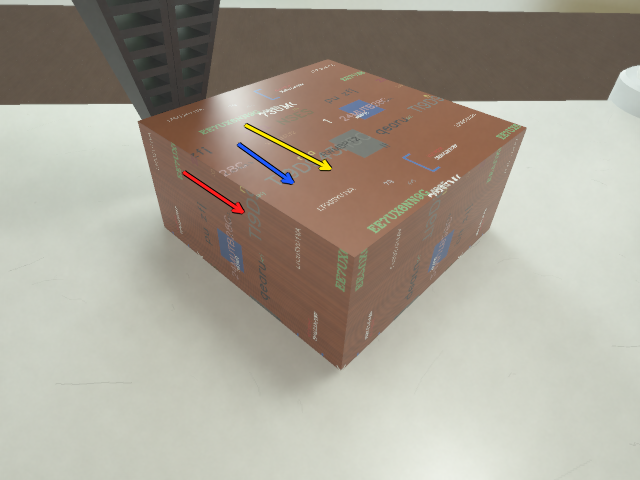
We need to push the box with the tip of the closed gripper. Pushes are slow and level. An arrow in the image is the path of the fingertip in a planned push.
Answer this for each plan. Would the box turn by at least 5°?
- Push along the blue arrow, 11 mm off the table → No.
